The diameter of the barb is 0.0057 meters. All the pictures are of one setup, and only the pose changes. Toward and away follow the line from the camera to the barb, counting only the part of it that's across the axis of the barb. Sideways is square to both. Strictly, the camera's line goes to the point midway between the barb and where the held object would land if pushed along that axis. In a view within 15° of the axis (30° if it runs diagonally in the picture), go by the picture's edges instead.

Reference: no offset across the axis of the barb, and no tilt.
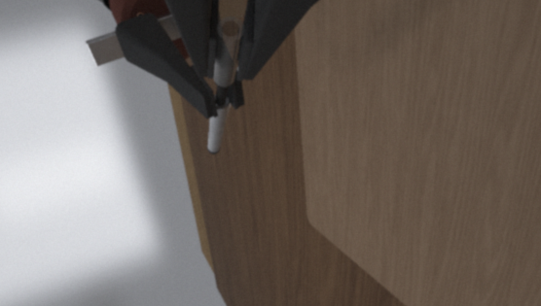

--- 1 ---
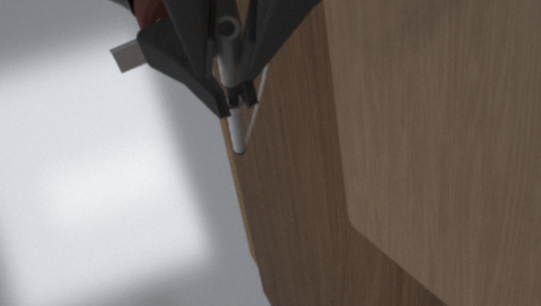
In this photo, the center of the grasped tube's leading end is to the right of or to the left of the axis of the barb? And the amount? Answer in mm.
Right, 0.1 mm
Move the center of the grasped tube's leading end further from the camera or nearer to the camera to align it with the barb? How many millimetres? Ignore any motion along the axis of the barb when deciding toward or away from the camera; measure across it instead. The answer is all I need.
Further, 0.2 mm
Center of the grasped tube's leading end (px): (231, 77)

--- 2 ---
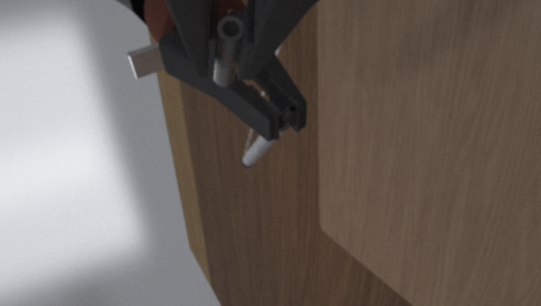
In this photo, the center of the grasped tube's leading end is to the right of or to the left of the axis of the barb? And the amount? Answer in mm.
Left, 34.5 mm
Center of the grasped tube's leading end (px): (223, 77)

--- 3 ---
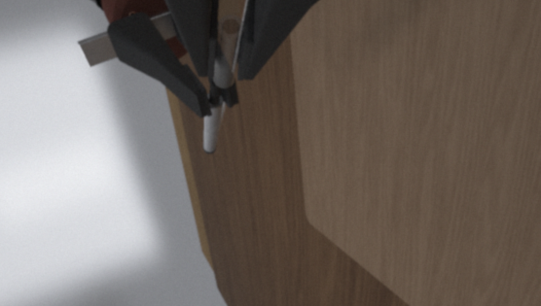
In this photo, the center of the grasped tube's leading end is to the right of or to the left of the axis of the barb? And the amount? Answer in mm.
Right, 3.4 mm
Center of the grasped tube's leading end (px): (223, 78)

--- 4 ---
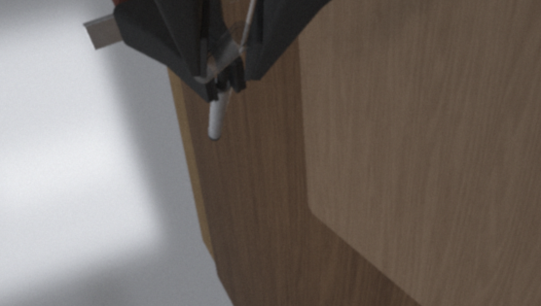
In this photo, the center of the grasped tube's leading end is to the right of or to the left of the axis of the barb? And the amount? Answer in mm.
Left, 9.7 mm
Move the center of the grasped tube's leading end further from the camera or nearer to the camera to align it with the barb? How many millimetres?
Further, 5.1 mm
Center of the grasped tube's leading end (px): (202, 73)

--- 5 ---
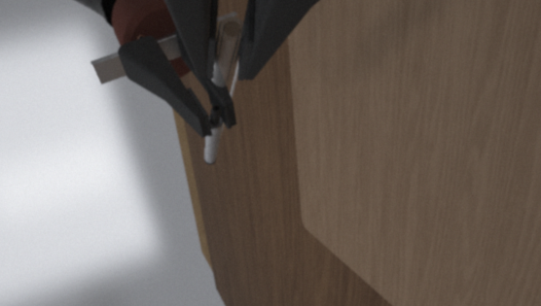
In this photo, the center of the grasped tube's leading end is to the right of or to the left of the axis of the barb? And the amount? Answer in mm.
Right, 0.7 mm
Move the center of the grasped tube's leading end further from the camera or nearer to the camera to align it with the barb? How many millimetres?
Nearer, 4.9 mm
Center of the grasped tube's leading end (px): (221, 77)

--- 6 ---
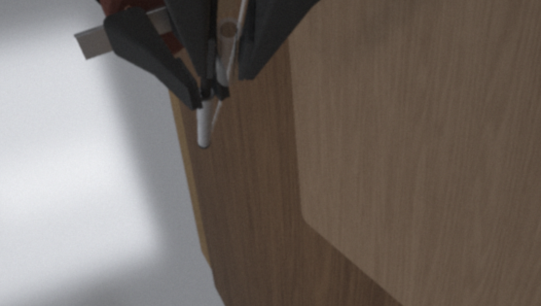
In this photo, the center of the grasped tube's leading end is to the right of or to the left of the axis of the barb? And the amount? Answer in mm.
Right, 9.7 mm
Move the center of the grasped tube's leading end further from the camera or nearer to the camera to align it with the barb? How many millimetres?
Further, 2.8 mm
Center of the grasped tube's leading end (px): (227, 76)

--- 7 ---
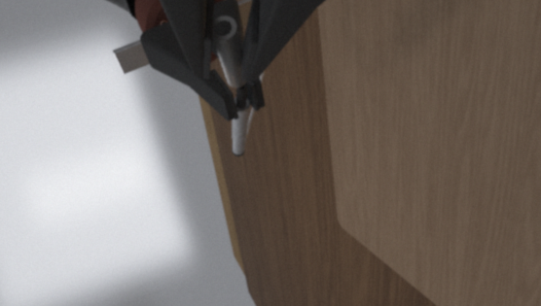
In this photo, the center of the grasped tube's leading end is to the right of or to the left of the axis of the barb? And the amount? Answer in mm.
Left, 2.4 mm
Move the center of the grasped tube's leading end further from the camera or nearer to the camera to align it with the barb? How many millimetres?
Further, 1.2 mm
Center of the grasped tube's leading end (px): (237, 78)
